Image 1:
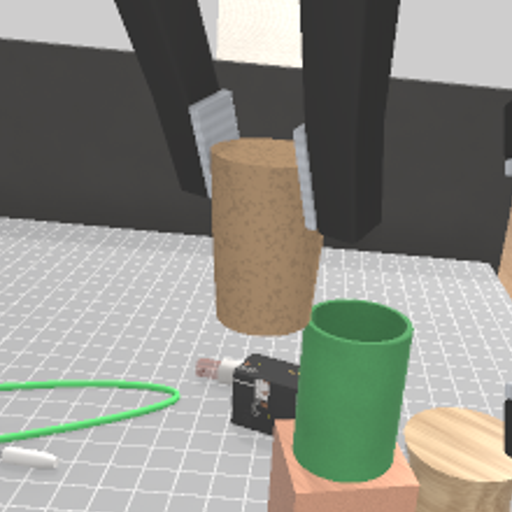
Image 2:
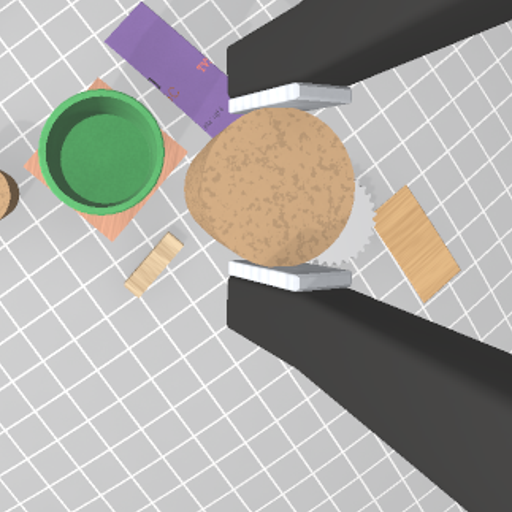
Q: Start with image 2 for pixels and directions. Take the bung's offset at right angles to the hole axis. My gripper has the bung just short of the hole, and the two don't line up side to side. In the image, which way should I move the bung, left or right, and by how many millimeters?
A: Left, 28.6 mm
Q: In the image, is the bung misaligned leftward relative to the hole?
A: No
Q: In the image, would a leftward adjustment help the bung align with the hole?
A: Yes
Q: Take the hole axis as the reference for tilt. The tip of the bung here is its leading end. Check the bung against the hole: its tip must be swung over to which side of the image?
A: Right
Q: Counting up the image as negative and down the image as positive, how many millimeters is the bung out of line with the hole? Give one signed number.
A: +8.3 mm
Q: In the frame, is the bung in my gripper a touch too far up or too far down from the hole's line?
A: down
